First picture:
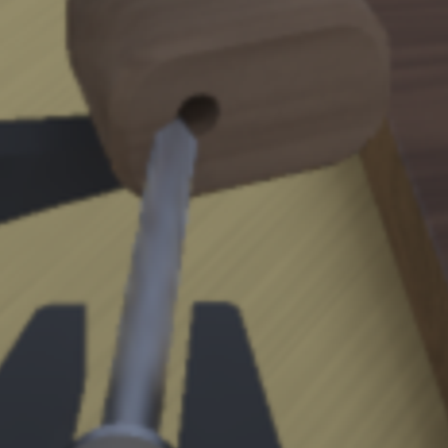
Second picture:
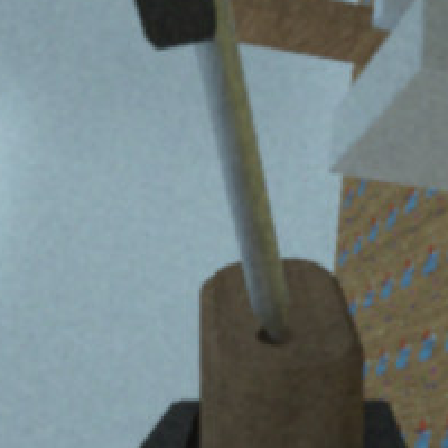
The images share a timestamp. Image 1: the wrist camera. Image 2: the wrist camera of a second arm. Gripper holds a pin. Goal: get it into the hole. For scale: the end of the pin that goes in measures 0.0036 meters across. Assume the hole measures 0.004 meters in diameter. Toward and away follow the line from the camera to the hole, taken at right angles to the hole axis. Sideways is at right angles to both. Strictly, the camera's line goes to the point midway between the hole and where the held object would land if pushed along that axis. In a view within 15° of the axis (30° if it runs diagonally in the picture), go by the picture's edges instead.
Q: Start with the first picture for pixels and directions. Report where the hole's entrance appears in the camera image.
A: (197, 115)
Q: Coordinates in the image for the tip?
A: (177, 121)
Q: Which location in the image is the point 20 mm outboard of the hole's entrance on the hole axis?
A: (272, 258)
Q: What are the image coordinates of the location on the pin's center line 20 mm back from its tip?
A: (161, 228)
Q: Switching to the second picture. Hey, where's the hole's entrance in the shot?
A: (275, 335)
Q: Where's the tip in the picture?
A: (278, 342)
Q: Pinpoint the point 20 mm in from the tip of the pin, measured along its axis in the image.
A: (245, 184)
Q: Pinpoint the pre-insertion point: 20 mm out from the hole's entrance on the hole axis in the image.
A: (277, 139)
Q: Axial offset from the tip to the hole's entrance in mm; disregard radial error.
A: 0 mm
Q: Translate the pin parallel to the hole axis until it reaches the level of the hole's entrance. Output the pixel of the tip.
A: (278, 344)
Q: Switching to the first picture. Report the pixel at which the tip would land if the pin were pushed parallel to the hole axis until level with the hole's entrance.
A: (177, 120)
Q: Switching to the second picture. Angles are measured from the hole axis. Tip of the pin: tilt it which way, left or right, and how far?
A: 8.9° to the left
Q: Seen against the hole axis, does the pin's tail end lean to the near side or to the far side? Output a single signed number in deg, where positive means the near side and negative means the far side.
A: 20.2
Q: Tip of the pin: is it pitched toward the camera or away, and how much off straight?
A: Away, 20.2°
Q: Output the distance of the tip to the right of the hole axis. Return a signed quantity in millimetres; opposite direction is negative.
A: 0
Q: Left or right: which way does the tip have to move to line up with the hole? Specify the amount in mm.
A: 0 mm
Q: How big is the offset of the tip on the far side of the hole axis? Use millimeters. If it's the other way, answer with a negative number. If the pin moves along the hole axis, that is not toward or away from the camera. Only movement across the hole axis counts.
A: -2
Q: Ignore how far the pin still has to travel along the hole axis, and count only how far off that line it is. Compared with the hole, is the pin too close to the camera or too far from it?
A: Too close
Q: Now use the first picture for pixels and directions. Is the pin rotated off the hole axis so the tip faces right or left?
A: right
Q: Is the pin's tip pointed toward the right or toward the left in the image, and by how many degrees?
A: Toward the right, 12.8°
